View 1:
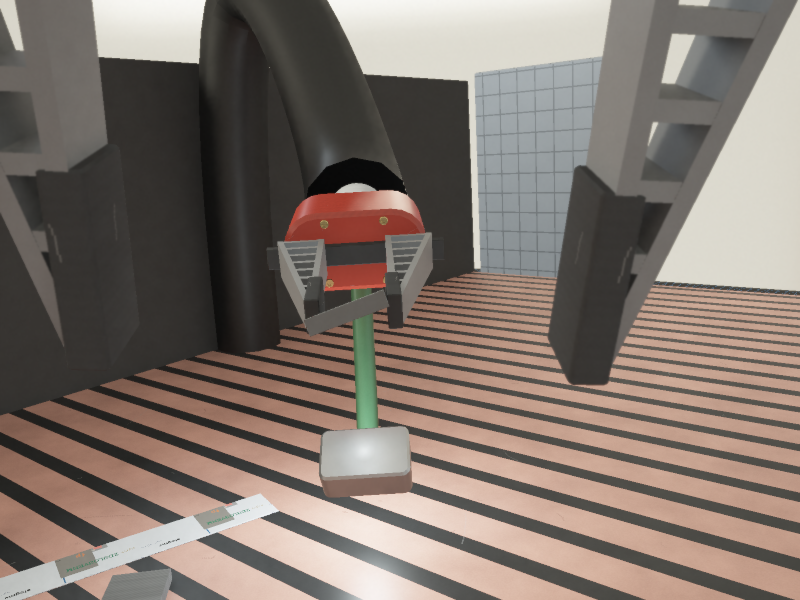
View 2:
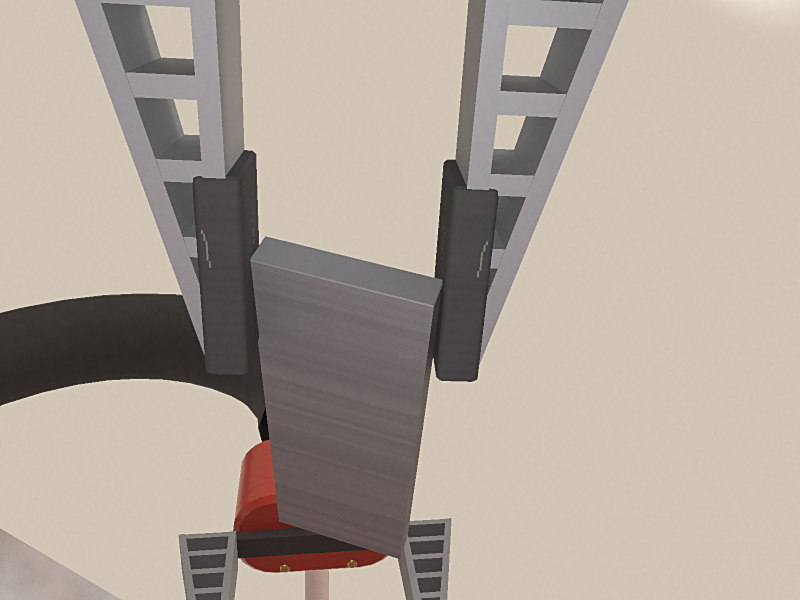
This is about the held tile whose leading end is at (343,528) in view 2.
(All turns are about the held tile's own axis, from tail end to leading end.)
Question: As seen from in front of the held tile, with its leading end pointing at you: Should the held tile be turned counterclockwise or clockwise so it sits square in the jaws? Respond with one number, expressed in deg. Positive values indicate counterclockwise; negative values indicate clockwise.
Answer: -17

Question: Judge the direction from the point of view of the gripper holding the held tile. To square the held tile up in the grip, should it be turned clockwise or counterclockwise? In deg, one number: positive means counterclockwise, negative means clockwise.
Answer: 17

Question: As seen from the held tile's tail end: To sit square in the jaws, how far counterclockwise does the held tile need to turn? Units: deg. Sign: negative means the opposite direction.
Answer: 17

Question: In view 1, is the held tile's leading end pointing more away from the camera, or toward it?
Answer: toward
